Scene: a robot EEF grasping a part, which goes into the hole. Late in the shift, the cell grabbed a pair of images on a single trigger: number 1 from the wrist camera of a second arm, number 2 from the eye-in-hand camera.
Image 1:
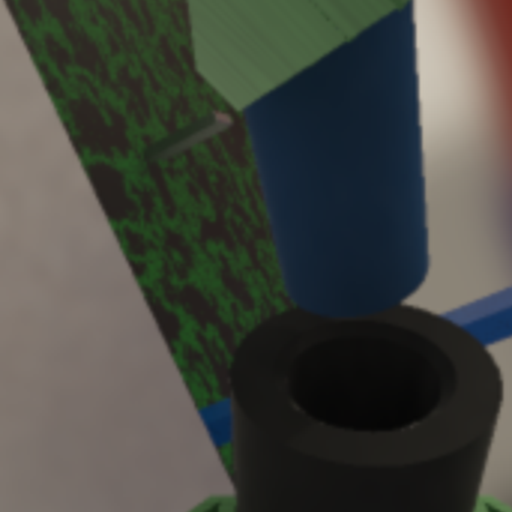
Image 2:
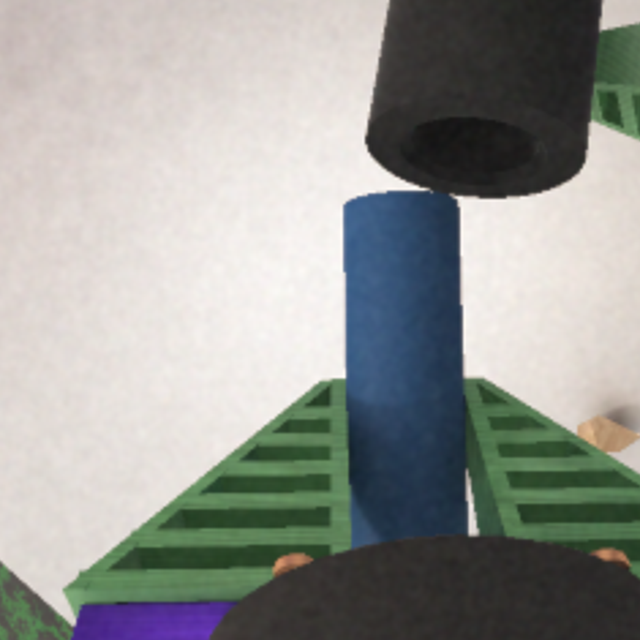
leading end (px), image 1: [355, 269]
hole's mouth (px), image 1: [364, 370]
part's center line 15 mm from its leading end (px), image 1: [341, 177]
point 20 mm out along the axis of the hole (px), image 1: [377, 242]
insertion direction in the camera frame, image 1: [0.00, 0.75, 0.66]
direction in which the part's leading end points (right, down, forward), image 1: [0.19, 0.67, 0.72]
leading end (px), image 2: [400, 205]
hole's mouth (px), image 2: [472, 154]
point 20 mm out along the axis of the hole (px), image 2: [457, 262]
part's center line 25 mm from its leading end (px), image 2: [403, 342]
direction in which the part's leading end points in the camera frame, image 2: [-0.01, -1.00, 0.08]
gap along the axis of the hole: 8.9 mm
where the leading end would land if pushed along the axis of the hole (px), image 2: [407, 161]
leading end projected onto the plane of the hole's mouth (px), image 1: [351, 320]
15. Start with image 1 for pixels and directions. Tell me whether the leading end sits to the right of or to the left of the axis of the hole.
left
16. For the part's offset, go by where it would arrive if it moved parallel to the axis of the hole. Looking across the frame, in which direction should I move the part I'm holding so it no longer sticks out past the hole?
To the right.
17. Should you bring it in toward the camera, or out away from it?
In toward the camera
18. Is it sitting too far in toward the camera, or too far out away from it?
Too far out away from it
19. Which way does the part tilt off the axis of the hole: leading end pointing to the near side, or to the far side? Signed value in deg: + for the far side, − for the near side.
7
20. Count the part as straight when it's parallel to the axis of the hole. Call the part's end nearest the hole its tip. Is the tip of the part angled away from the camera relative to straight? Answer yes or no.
yes
